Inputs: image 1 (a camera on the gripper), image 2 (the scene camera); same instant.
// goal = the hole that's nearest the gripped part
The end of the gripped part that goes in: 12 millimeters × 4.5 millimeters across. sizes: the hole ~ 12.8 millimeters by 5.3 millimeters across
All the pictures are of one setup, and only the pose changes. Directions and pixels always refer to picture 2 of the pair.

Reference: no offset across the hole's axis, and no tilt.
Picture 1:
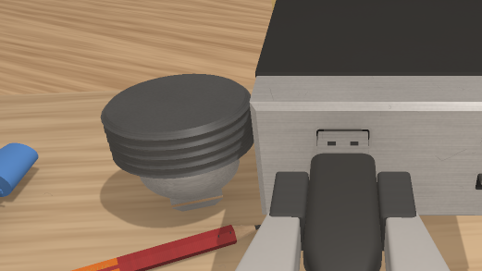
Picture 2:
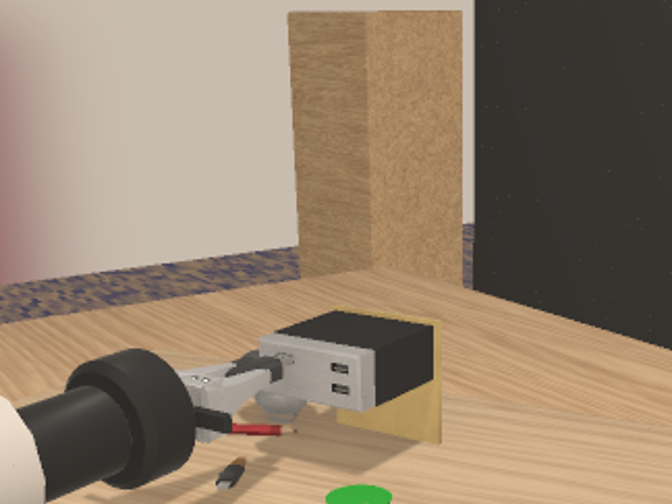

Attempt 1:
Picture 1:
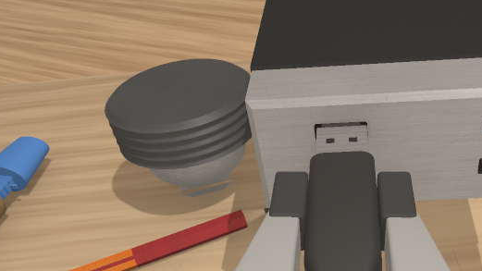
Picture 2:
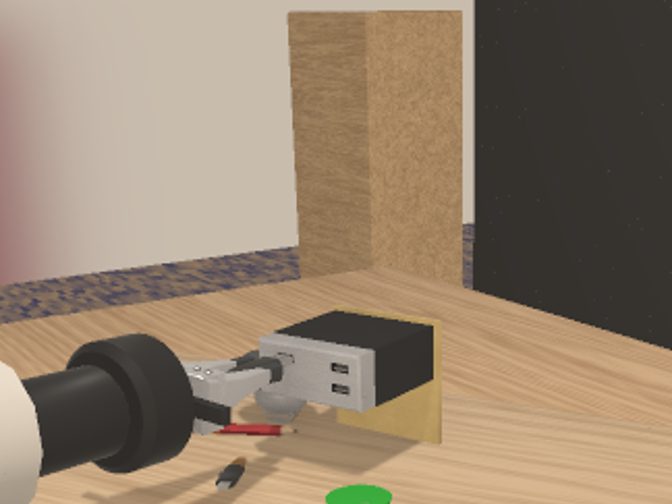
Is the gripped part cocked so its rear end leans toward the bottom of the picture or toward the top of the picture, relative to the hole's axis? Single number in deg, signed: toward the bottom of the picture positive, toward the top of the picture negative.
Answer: 0

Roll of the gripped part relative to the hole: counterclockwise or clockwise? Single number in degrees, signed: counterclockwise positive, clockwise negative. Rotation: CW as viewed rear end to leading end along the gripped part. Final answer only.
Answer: 0

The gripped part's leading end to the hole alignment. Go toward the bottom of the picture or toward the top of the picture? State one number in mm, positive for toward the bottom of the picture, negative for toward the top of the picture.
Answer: -0.2

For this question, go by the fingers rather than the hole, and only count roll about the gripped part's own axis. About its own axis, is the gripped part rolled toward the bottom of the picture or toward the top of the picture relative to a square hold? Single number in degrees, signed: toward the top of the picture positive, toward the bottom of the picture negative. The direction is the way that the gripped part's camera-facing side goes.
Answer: 3

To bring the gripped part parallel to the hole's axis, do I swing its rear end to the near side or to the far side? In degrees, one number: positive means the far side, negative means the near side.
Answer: 0

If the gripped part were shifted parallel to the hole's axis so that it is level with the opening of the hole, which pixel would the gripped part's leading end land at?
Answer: (286, 358)
